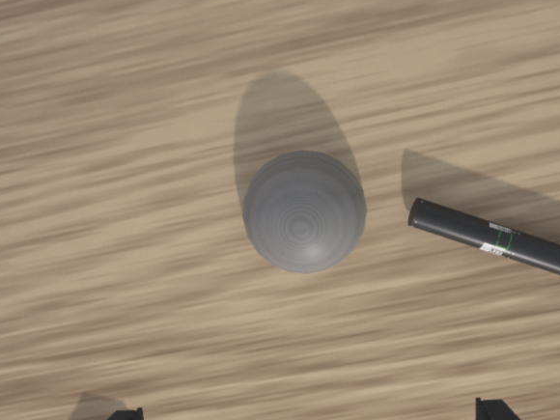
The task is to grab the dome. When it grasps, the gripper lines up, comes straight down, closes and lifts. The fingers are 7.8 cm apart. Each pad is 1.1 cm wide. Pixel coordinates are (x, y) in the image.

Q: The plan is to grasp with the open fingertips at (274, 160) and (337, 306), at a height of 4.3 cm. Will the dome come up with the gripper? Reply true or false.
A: false
